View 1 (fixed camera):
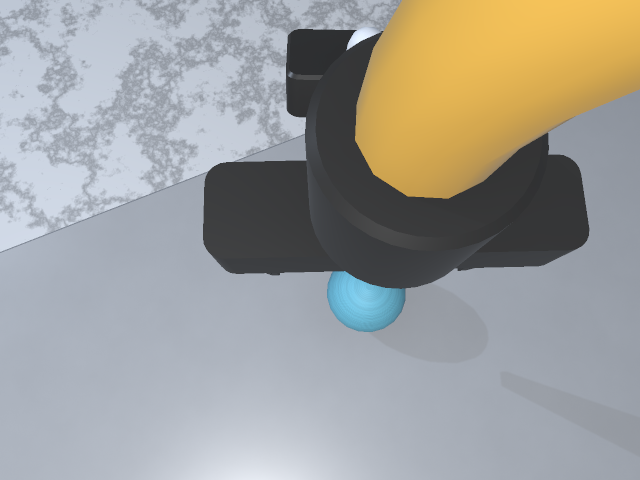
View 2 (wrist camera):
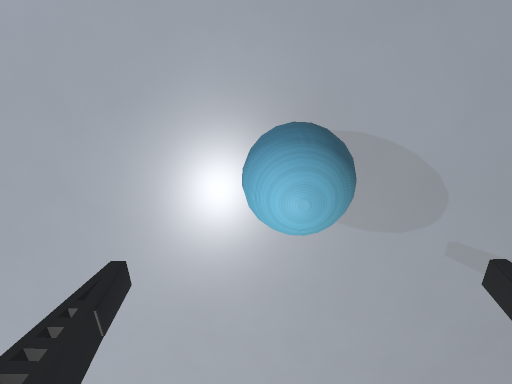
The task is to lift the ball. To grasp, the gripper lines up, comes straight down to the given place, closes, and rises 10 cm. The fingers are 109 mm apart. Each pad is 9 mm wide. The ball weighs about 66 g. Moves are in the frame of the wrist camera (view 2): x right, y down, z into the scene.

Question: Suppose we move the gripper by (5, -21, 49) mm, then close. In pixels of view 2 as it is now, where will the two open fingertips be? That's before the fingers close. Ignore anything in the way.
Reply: (180, 202) and (421, 199)

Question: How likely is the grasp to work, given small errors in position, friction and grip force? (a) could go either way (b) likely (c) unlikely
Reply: c

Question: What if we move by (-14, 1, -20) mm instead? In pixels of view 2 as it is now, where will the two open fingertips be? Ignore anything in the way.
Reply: (46, 296) and (483, 296)
